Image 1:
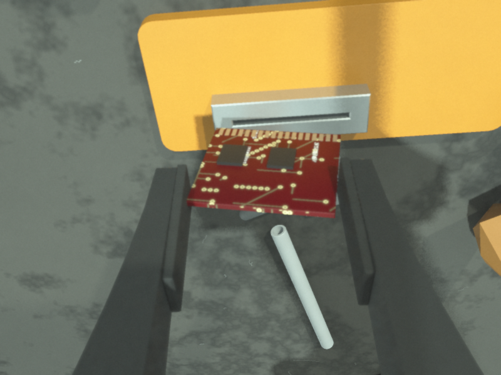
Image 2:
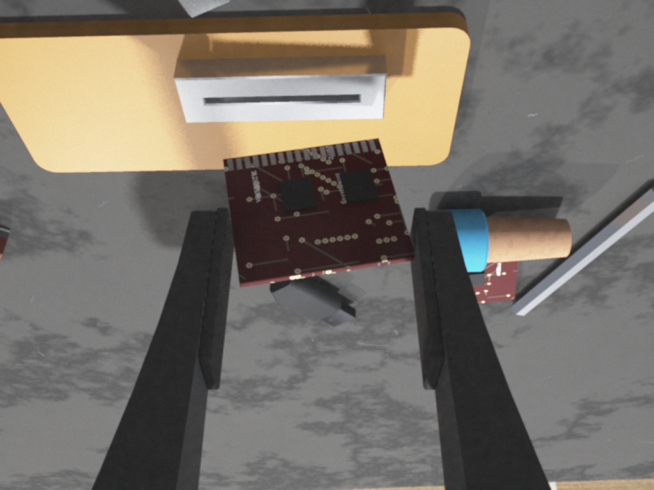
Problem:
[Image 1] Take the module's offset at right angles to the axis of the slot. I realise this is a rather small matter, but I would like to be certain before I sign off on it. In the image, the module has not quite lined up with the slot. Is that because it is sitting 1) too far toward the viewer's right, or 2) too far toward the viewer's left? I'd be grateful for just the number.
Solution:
2
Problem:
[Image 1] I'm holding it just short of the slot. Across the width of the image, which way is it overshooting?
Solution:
To the left.
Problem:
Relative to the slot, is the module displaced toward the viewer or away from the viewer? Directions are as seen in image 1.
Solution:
Toward the viewer
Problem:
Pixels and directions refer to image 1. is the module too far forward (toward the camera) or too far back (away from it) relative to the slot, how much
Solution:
too far forward, 4.3 mm
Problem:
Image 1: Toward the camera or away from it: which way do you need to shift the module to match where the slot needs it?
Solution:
Away
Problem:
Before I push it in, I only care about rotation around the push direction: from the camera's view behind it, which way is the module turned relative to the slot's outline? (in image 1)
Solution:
Clockwise
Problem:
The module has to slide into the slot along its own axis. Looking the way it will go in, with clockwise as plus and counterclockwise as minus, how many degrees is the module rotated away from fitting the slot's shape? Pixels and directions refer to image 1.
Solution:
+2°
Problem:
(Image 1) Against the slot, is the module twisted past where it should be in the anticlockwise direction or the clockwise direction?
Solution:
clockwise
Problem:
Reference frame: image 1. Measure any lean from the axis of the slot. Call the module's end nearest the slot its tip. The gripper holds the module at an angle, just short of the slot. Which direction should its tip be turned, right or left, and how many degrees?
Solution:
Left, 10 degrees
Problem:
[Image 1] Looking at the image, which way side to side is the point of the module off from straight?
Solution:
Right
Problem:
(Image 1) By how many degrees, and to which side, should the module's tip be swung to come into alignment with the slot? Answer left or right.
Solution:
10 degrees, left
